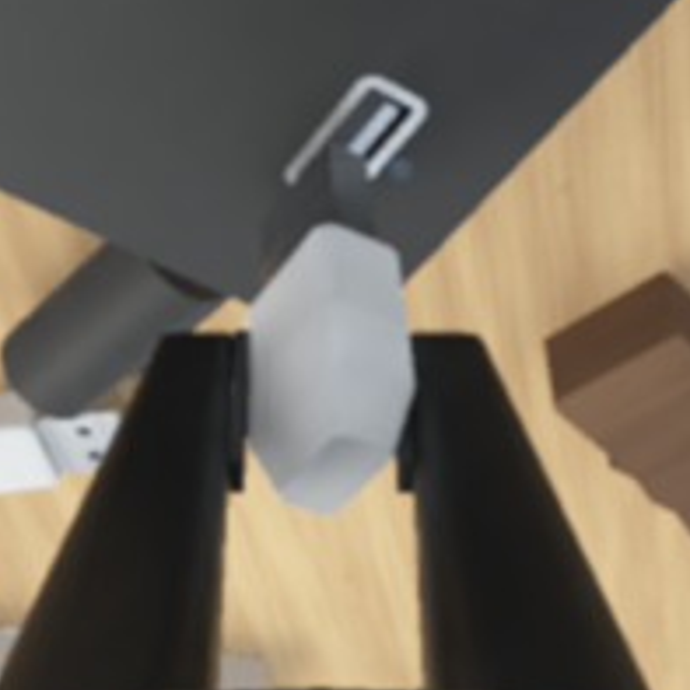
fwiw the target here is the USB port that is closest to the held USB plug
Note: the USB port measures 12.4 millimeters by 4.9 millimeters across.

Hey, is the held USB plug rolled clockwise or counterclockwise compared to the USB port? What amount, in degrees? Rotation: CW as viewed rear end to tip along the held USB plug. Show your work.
Across its tip, its midline runs from (291, 182) to (333, 200)
Matched to the USB port, that would run from (291, 182) to (332, 200)
So it's rolled about 1° counterclockwise
Final answer: counterclockwise, 1 degree

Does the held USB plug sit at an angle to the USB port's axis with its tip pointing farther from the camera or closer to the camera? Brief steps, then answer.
Tip at (312, 191)
30 mm back along its center line: (332, 449)
If it were straight, that would be at (310, 441)
The difference has a component of 9.2 px farther from the camera
At about 8.44 px/mm, that's 9.2 / 8.44 = 1.1 mm
Its rear end leans asin(1.1 / 30) = 2° that way, so its tip points closer to the camera
Final answer: closer

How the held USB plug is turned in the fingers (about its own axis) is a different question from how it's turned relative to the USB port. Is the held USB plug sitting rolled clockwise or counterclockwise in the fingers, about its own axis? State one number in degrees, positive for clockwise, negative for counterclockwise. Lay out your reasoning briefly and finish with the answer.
Across its tip, its midline runs from (291, 182) to (333, 200)
Square in the fingers, that would run from (287, 192) to (336, 190)
So it's rolled about 32° clockwise
Final answer: +32

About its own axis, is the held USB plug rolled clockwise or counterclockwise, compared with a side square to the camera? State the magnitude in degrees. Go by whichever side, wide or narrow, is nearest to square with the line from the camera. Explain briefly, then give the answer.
Across its tip, its midline runs from (291, 182) to (333, 200)
Square to the camera, that would run from (287, 193) to (336, 189)
So it's rolled about 35° clockwise
Final answer: clockwise, 35 degrees

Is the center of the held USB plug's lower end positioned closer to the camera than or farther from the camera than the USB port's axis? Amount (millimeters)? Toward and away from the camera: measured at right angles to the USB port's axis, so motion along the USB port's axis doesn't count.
farther, 3.4 mm

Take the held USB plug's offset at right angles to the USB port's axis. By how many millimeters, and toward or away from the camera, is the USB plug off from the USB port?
3.4 mm away from the camera.

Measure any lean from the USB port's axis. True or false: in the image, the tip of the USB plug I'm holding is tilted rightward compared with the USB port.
False
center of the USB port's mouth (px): (354, 143)
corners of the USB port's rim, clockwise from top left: (371, 84), (416, 109), (339, 198), (295, 176)
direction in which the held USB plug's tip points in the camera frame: [-0.06, -0.73, 0.69]
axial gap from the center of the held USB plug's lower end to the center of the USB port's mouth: 2.6 mm
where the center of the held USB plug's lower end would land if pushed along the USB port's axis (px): (312, 173)
